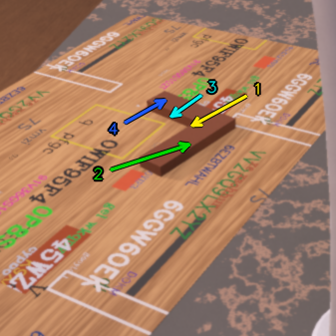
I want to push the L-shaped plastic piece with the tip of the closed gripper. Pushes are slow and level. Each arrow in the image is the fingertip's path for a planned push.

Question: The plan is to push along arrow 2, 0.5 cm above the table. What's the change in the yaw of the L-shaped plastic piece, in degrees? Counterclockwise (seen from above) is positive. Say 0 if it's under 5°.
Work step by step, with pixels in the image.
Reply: The push goes from (111, 169) to (188, 144).
In the image, it goes mostly right.
The center of mass is at (185, 128).
The push's line passes below the center of mass.
Pushing right, below the center of mass, turns it counterclockwise.
Answer: 24
